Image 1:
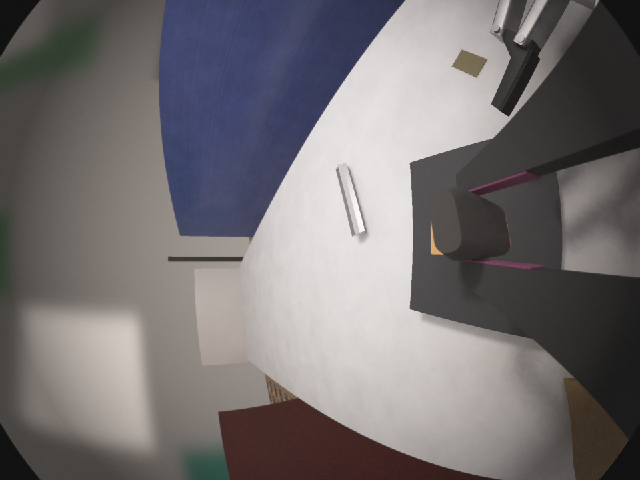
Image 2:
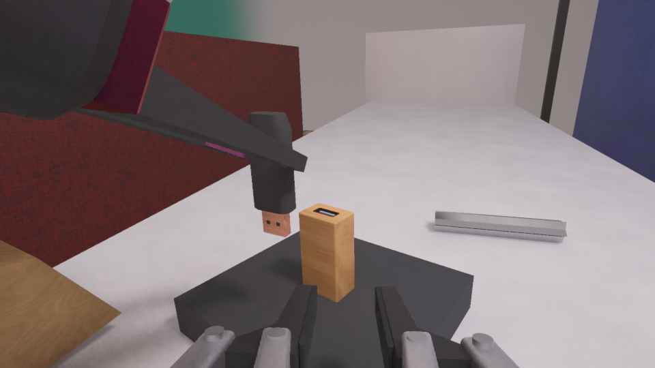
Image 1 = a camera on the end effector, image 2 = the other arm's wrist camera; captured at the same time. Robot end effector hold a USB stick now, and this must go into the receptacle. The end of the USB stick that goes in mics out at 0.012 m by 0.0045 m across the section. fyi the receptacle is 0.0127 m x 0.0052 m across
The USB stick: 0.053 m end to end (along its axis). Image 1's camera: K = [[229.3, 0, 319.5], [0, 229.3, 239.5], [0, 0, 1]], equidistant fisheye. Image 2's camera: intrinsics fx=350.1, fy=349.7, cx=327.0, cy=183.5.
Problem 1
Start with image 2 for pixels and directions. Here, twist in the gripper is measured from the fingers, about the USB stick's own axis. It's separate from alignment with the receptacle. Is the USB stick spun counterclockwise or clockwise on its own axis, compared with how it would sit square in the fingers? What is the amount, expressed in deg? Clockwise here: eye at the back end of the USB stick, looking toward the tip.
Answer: counterclockwise, 10 degrees
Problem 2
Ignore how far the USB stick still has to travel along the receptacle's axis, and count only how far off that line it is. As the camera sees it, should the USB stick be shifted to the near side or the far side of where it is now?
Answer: the far side
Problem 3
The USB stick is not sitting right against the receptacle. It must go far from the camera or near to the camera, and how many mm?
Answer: Far from the camera, by 23 mm.
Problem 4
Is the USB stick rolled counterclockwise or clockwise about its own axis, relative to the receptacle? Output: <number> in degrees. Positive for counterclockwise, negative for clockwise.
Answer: 10
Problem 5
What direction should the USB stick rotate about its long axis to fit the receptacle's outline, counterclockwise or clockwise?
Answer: clockwise
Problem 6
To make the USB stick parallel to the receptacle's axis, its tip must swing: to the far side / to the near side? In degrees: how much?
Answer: near side, 1 degree
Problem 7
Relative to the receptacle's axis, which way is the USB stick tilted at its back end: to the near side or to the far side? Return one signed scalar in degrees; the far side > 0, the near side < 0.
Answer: -1
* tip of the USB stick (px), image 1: (504, 232)
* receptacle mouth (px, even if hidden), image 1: (443, 230)
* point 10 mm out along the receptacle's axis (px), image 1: (432, 229)
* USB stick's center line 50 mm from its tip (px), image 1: (450, 222)
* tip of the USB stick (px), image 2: (277, 232)
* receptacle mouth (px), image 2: (326, 212)
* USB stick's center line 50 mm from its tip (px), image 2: (268, 120)
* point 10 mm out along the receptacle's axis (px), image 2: (325, 194)
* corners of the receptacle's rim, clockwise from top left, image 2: (313, 211), (319, 208), (339, 213), (332, 216)
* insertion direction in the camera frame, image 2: [0.03, 0.95, 0.32]
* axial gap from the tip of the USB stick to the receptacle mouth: 1 mm
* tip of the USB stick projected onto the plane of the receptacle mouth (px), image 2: (277, 235)
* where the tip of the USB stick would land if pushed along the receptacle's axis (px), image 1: (505, 232)
